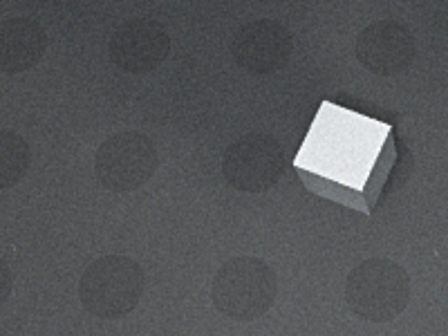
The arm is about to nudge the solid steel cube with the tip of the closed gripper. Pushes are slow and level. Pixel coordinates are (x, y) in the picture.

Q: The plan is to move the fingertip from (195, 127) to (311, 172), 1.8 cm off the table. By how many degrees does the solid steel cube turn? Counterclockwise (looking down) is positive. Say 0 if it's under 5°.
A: 19

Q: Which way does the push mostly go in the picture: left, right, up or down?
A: right
